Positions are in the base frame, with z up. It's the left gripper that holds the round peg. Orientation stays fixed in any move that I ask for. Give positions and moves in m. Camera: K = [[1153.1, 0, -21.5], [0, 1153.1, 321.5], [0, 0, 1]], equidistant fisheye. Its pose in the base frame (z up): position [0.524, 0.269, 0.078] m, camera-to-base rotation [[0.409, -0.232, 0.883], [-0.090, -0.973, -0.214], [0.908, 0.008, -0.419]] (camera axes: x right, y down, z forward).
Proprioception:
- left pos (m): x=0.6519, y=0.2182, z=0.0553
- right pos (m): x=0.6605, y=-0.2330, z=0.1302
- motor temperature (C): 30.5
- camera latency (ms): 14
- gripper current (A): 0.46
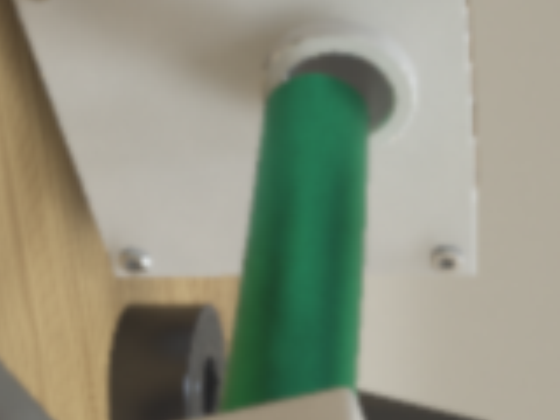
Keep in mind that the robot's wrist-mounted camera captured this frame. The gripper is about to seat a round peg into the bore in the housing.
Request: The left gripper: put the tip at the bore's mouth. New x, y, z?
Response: x=0.6521, y=0.2211, z=0.0589
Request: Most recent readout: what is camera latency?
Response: 14 ms
